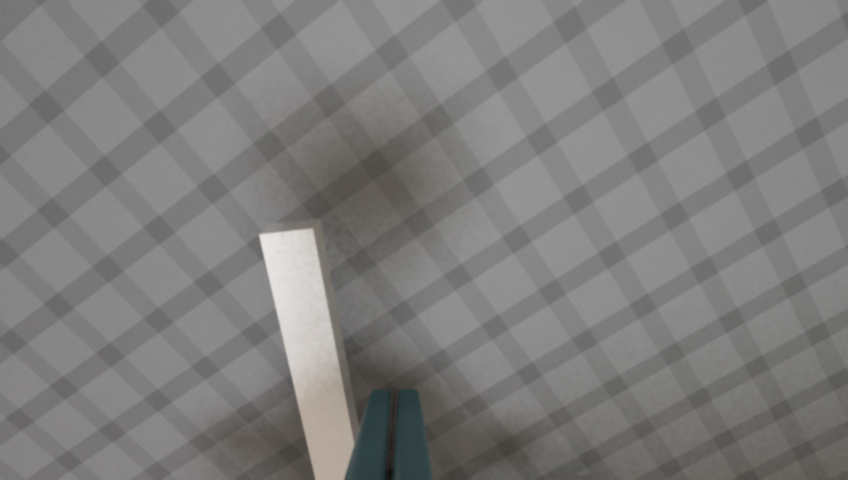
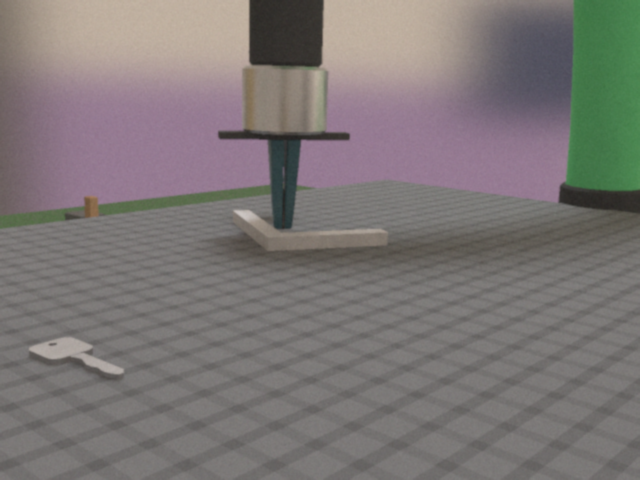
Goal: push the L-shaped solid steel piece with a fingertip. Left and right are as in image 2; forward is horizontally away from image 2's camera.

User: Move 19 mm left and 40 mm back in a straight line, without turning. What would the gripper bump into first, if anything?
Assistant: The L-shaped solid steel piece
